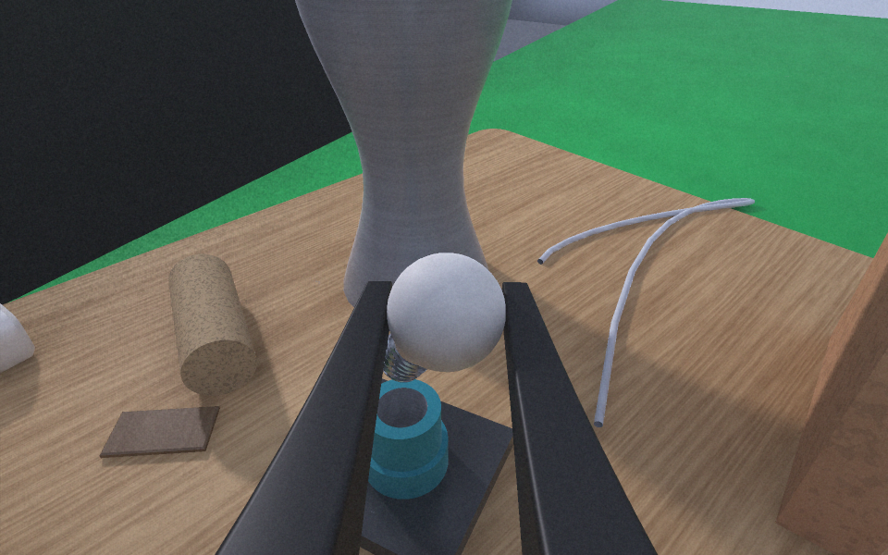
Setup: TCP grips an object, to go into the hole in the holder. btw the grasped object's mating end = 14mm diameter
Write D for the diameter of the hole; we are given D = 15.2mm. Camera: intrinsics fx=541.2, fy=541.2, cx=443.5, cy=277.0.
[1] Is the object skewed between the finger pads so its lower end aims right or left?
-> left

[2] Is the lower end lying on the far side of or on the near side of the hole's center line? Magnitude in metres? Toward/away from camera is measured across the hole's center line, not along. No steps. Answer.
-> 0.0004 m to the far side

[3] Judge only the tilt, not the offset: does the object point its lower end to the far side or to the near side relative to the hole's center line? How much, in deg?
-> 25° to the far side

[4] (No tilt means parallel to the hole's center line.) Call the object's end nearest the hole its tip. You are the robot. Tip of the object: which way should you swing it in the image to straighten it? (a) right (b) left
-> a
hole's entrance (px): (402, 406)
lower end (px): (400, 359)
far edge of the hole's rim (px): (400, 387)
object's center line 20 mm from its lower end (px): (428, 330)
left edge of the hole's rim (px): (376, 409)
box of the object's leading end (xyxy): [377, 337, 422, 383]
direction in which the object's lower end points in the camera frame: [-0.41, 0.48, 0.78]
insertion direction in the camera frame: [0.01, 0.81, 0.59]
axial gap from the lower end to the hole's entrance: 0.0189 m
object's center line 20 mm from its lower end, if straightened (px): (396, 303)
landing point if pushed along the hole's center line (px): (404, 405)
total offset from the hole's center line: 0.0008 m
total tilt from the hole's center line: 33°
